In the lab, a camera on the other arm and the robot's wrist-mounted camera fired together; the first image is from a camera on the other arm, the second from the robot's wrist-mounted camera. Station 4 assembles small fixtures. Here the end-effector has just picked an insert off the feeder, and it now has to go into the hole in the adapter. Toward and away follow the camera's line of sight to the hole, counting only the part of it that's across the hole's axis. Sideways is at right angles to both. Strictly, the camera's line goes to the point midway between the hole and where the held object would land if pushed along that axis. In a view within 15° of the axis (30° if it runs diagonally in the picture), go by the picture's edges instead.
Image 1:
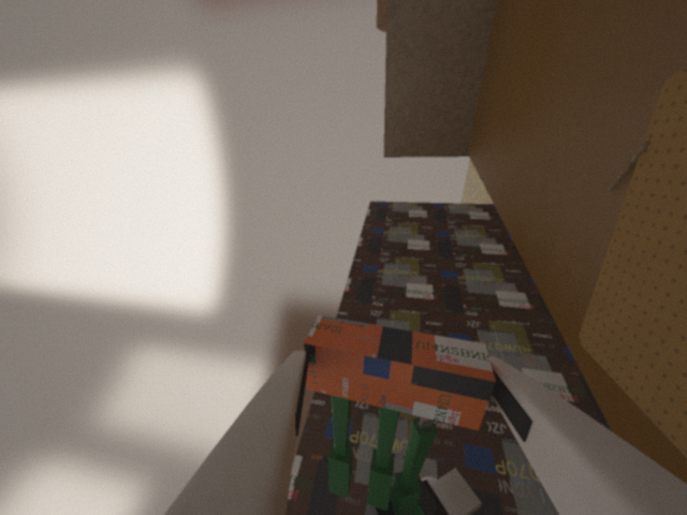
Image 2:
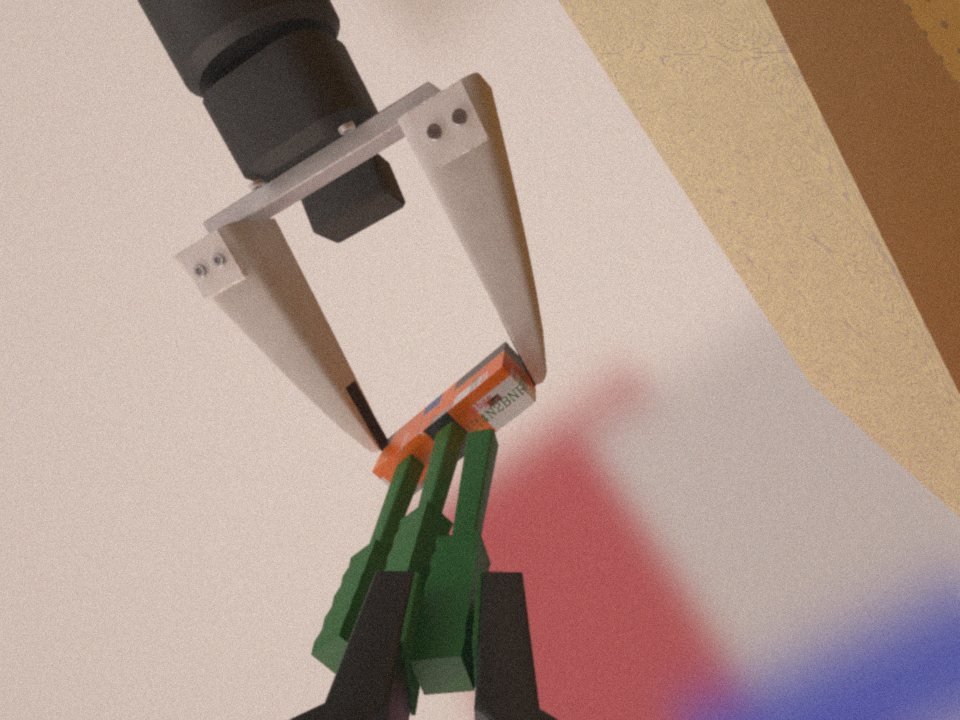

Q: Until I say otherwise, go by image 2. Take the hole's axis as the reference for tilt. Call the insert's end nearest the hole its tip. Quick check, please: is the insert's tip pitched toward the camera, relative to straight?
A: Yes
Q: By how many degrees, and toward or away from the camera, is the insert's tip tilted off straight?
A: 2.6 degrees, toward the camera.
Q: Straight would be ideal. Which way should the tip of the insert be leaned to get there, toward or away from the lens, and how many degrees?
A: Away from the lens, 2.6°
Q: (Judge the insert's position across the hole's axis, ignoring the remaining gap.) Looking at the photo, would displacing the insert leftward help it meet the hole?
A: No
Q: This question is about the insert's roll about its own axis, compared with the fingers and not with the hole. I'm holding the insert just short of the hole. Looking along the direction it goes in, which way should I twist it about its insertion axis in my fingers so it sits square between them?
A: Clockwise
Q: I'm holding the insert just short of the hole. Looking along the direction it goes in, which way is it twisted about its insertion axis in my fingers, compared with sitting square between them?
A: Counterclockwise
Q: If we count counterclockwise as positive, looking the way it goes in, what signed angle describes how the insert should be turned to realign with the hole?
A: 28.1°
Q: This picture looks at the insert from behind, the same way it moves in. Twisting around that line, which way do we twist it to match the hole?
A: Counterclockwise.
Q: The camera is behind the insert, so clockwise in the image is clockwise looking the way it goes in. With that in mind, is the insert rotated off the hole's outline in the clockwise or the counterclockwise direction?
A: It's rotated off in the clockwise direction.
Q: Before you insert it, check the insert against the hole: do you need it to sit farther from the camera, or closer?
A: Closer
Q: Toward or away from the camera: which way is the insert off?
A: Away from the camera
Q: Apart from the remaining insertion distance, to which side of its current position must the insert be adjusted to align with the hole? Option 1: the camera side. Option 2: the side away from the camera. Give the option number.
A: 1
